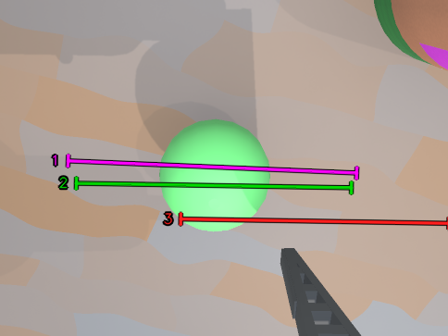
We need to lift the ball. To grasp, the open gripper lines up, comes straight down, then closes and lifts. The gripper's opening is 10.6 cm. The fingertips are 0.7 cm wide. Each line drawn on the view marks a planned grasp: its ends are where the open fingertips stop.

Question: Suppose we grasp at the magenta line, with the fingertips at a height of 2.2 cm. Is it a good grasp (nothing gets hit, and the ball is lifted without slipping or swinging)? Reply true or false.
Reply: true
